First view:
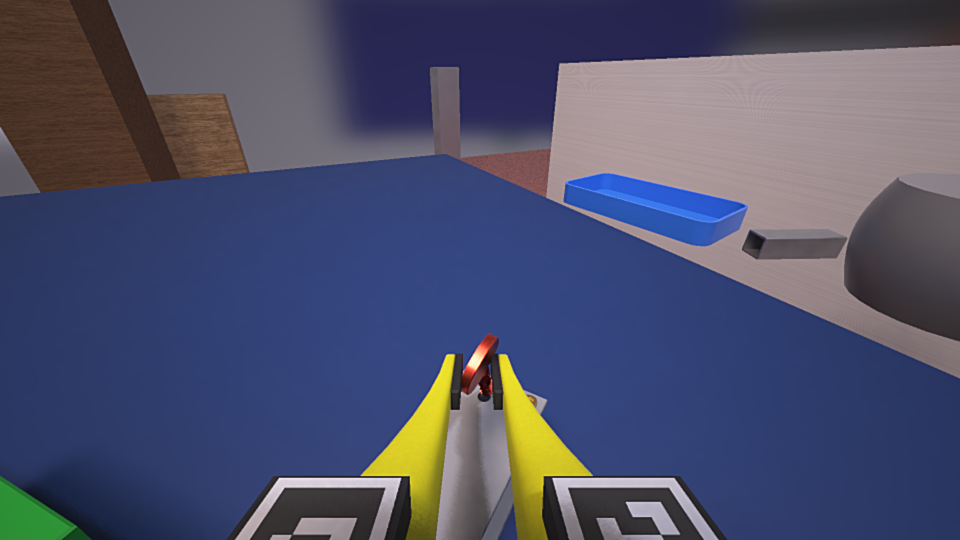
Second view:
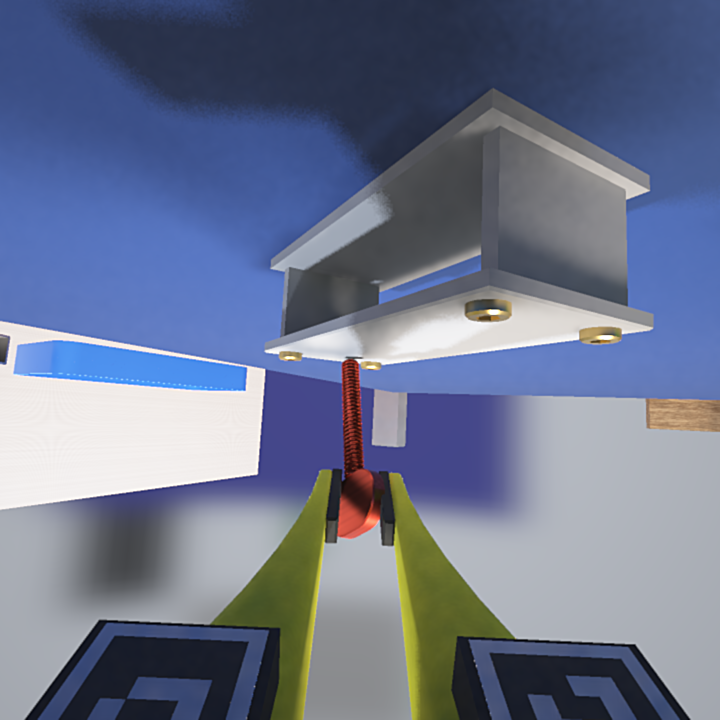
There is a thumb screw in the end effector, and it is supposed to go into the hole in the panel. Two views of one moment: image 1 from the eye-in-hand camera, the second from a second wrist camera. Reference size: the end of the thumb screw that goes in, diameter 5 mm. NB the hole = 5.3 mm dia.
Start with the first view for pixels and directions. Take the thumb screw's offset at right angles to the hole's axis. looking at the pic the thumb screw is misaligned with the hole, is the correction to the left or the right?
to the left
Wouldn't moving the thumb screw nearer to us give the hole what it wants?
Yes
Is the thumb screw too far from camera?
Yes
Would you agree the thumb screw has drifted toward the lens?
No
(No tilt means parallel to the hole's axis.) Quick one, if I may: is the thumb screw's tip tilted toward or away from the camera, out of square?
Away
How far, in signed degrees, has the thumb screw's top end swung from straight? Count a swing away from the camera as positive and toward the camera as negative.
-31°
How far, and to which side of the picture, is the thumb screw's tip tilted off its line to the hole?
3° to the right
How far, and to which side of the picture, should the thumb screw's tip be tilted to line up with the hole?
3° to the left
